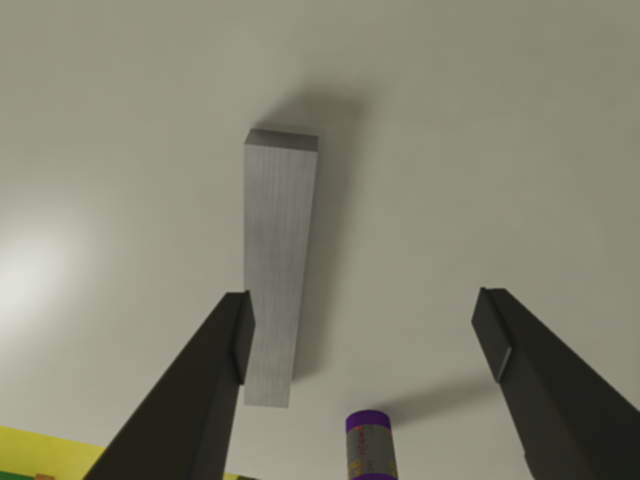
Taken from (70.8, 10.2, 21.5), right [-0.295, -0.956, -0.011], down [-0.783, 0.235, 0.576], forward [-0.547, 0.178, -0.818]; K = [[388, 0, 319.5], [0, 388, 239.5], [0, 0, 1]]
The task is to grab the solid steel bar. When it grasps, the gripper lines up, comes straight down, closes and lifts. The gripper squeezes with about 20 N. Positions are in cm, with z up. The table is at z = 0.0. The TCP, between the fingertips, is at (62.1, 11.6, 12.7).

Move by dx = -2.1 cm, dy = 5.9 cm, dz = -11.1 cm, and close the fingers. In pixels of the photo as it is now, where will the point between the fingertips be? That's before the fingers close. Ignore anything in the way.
(262, 218)

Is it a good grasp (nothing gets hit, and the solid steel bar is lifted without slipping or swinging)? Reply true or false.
false
